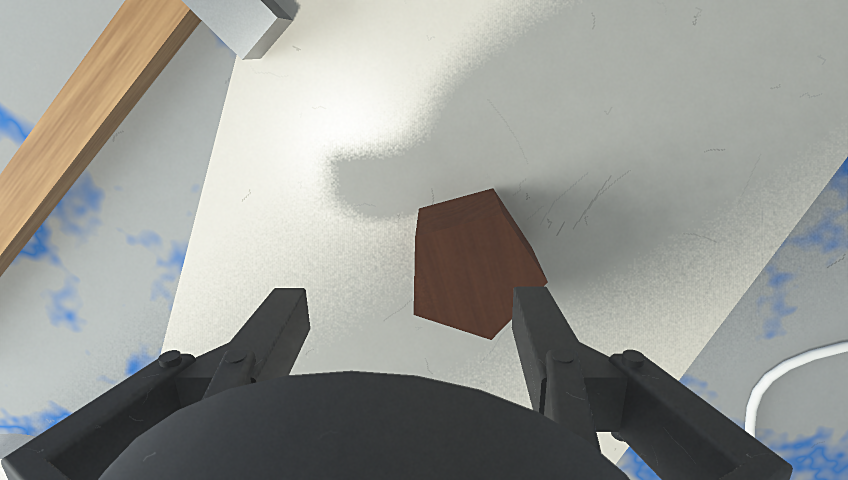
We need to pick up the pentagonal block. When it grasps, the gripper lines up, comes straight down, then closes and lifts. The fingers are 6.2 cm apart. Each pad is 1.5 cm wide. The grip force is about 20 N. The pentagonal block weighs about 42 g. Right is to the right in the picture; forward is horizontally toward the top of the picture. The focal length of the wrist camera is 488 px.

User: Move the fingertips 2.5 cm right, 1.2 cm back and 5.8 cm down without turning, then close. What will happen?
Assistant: It's held firmly, and lifts cleanly.

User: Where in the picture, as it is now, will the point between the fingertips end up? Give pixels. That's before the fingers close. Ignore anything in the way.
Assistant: (477, 265)

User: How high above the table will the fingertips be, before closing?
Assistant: 2.0 cm
